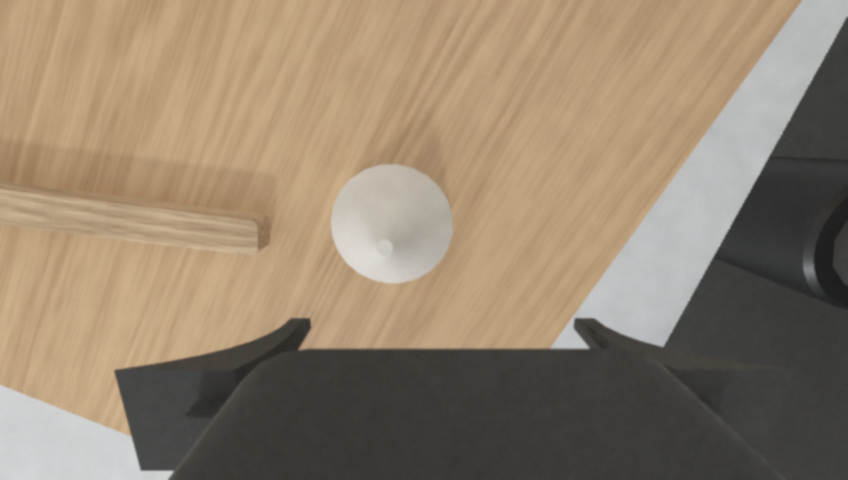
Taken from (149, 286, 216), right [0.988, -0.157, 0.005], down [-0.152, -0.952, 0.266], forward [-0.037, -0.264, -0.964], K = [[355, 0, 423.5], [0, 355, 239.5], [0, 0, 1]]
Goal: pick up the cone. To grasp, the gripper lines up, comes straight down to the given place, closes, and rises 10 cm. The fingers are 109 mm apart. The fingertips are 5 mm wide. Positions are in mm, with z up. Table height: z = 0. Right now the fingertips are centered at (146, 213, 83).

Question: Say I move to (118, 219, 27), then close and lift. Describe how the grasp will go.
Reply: The fingers miss it, and close on air.

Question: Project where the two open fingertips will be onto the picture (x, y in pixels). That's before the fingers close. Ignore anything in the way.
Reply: (289, 273) and (481, 273)

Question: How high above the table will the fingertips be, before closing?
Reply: 27 mm

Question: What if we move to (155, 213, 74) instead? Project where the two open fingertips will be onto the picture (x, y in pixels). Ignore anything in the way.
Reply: (336, 309) and (585, 310)

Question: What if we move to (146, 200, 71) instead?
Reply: (326, 334) and (563, 334)

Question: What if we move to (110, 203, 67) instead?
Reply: (252, 337) and (483, 337)

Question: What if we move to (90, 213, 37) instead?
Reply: (236, 296) and (436, 296)
